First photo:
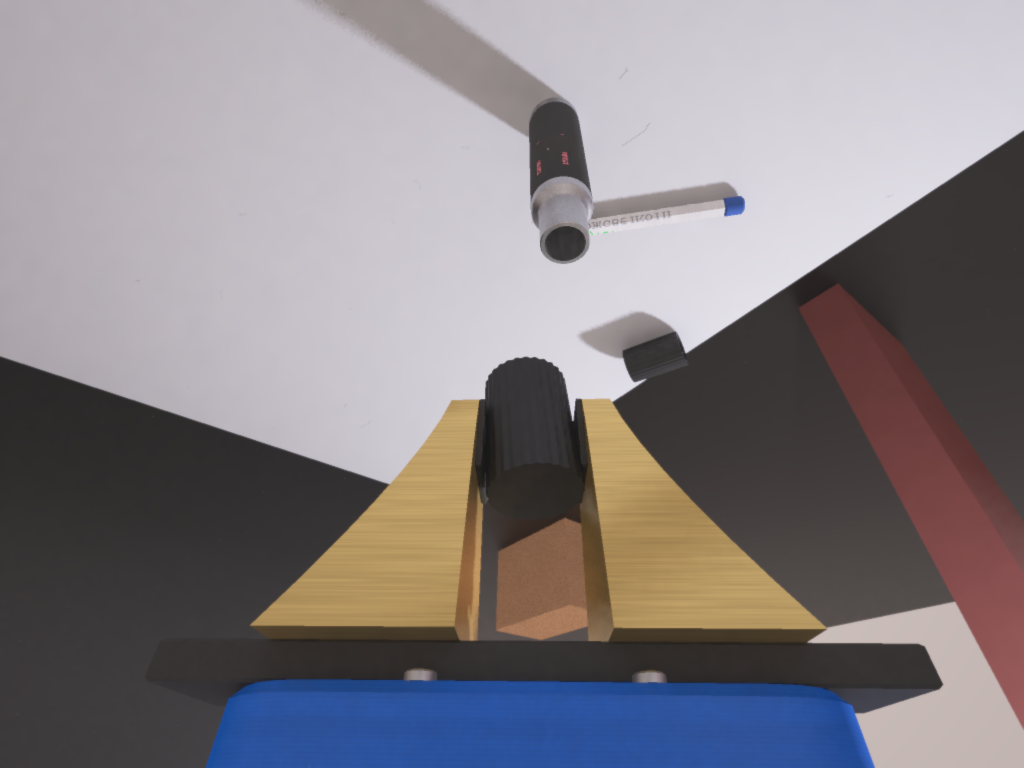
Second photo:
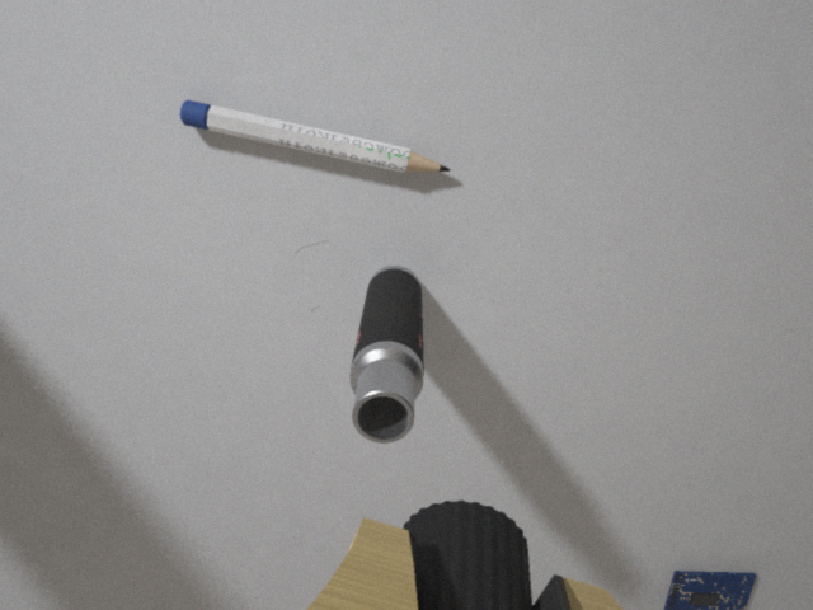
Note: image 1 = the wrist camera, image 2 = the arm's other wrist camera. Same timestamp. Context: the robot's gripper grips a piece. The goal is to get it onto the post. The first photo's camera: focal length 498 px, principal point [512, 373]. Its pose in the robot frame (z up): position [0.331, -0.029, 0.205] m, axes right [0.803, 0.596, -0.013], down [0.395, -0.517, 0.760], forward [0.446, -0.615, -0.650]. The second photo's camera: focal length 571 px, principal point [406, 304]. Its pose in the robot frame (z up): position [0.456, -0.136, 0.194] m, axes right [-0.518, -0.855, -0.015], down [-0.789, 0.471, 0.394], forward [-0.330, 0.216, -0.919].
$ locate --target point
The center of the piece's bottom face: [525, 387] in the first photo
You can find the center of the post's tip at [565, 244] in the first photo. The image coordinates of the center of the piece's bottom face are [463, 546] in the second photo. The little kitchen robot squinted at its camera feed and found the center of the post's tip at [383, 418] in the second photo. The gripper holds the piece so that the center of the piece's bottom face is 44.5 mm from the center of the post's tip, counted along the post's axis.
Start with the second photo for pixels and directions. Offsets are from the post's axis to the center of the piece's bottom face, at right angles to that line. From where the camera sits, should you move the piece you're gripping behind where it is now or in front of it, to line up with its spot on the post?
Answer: Behind
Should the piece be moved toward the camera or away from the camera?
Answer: away from the camera
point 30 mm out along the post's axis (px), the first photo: [571, 313]
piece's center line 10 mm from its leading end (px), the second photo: [460, 604]
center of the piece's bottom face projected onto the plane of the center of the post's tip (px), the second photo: [448, 395]
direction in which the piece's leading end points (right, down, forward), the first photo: [-0.05, -0.67, 0.74]
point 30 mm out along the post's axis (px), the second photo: [374, 510]
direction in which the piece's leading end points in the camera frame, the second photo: [0.12, -0.47, 0.87]
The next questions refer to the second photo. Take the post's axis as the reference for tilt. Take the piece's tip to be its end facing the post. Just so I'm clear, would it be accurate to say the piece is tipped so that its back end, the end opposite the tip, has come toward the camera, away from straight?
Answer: No
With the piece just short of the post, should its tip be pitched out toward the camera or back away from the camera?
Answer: Back away from the camera
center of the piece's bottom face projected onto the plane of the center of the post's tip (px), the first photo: [524, 275]
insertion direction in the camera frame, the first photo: [0.01, -0.76, 0.65]
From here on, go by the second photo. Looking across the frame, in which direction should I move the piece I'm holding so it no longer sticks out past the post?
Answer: To the left.
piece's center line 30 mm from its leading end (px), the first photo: [535, 486]
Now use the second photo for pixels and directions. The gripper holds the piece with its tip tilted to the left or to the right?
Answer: The tip is tilted to the right.
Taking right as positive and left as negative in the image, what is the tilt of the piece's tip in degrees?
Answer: 6°
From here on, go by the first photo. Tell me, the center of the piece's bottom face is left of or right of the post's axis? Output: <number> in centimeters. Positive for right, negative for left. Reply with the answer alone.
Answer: -1.26
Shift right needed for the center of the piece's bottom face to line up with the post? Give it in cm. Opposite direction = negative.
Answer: 1.26
